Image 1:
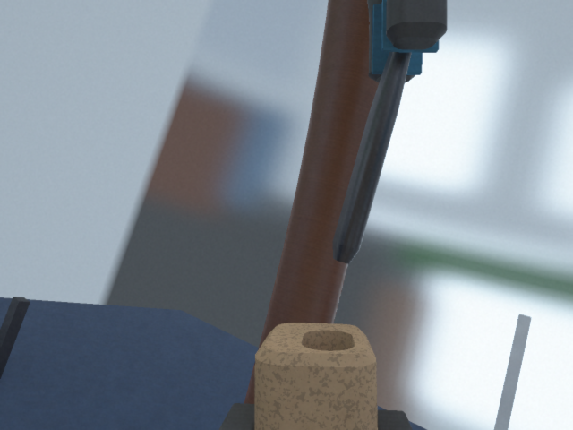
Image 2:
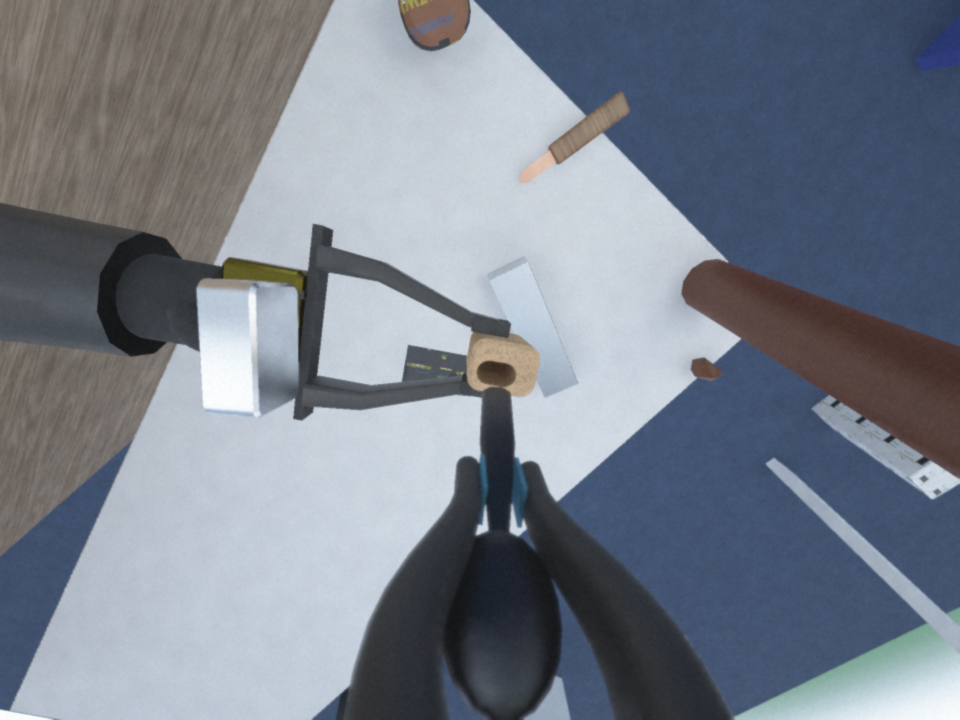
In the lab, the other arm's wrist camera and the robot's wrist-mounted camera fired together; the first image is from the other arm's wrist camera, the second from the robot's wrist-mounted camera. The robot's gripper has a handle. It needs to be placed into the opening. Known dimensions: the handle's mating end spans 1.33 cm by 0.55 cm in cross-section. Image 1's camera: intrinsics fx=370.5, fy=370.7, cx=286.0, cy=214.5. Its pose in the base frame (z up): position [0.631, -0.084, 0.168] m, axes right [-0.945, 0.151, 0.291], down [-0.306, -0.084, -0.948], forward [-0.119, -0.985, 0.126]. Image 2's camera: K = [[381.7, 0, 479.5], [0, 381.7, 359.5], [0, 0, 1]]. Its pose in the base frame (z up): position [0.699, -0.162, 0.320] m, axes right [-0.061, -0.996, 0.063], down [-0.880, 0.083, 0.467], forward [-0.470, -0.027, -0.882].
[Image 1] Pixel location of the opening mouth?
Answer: (327, 339)
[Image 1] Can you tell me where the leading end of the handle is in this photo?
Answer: (340, 261)
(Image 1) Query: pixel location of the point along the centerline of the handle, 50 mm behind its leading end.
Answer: (395, 69)
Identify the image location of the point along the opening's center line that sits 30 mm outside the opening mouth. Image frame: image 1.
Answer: (326, 218)
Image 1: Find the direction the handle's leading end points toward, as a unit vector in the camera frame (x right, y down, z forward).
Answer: [-0.28, 0.96, -0.03]
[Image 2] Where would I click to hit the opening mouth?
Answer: (496, 373)
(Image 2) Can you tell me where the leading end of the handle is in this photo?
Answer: (496, 389)
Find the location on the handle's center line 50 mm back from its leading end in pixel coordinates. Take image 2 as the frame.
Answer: (497, 465)
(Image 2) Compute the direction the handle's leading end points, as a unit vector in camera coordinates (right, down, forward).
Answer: [0.03, -0.45, 0.89]
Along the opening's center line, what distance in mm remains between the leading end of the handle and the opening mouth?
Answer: 19.2 mm
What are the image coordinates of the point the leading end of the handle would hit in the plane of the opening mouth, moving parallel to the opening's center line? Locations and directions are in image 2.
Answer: (493, 380)
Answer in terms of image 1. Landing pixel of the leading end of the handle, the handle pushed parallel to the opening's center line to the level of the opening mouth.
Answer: (341, 340)
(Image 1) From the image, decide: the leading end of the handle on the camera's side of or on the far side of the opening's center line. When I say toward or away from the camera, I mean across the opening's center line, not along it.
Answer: camera's side
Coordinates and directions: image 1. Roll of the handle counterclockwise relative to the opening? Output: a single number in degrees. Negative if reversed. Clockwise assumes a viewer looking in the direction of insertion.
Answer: 7
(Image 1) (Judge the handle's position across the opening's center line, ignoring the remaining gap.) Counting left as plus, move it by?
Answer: 3.4 mm
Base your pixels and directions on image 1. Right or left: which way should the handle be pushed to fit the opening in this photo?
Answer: It should be pushed to the left.
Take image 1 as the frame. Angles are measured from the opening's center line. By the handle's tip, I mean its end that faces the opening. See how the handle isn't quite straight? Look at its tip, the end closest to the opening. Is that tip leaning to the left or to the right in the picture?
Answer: Left
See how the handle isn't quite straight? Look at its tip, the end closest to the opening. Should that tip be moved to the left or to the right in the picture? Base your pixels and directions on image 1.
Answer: Right
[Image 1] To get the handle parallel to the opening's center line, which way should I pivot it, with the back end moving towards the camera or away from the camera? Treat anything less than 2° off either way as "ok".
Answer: ok
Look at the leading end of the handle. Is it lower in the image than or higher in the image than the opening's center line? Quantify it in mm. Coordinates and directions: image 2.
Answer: lower, 3.2 mm
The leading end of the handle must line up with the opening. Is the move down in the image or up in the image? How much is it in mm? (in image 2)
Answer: up, 3.2 mm
